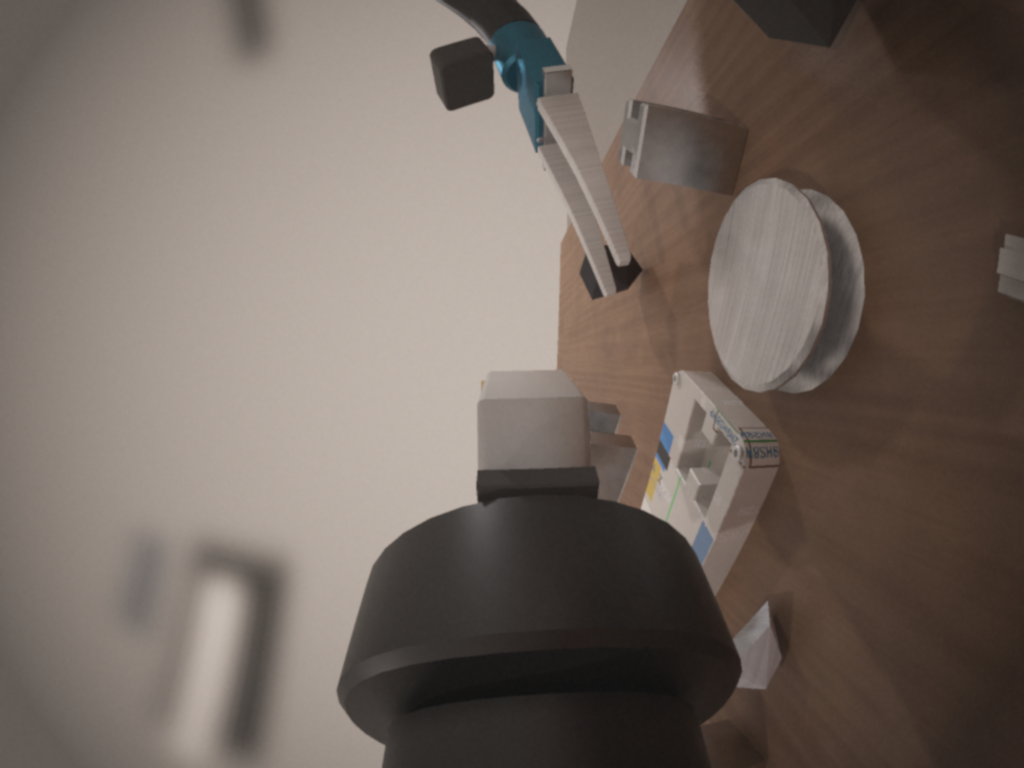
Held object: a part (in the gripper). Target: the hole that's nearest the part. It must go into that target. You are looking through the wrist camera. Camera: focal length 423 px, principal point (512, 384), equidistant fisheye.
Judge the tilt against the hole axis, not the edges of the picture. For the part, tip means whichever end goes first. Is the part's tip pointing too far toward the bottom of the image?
Yes
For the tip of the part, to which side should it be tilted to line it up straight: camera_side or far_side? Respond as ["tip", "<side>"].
["tip", "camera_side"]
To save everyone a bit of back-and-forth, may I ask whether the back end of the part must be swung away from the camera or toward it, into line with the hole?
Away
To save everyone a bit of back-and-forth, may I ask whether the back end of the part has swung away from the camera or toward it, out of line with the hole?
Toward
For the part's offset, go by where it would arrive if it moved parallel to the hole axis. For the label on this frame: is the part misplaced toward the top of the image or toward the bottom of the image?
Bottom
